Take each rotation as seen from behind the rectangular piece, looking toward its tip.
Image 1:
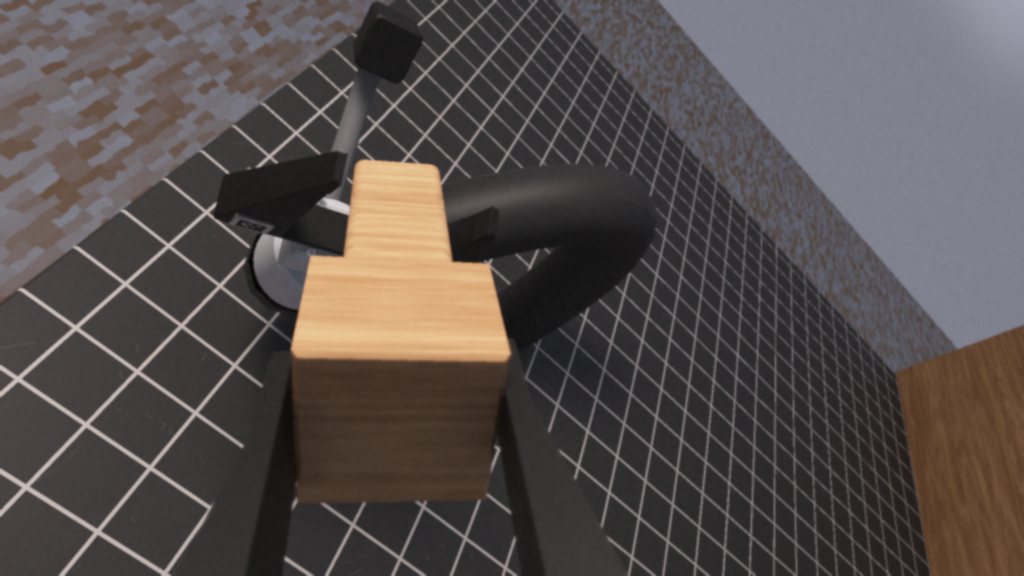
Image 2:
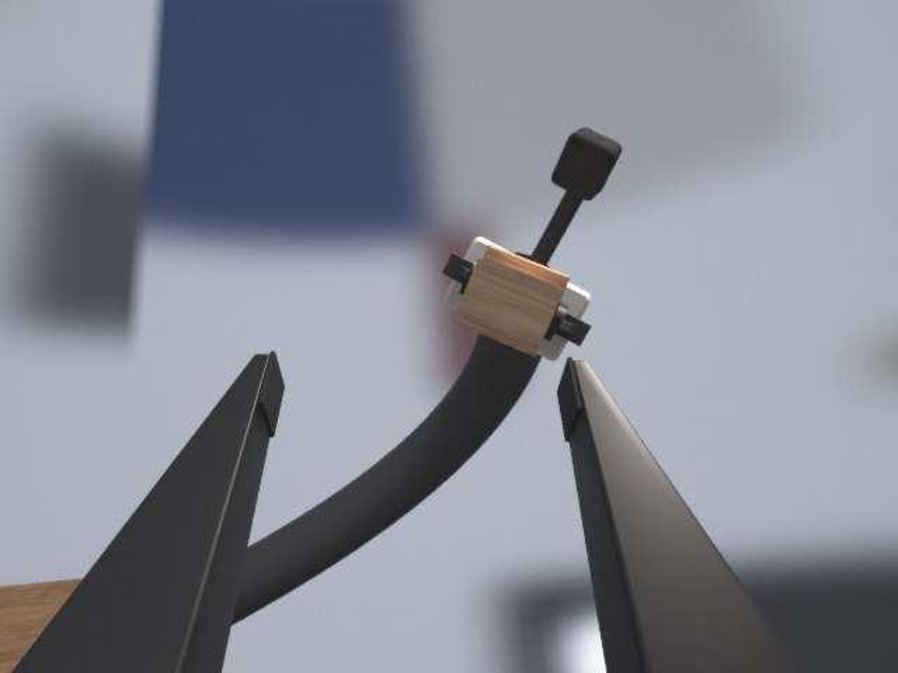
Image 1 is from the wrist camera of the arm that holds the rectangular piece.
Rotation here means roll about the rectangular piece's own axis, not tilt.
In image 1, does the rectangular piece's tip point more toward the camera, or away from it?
away
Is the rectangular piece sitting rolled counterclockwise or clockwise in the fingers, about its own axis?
clockwise
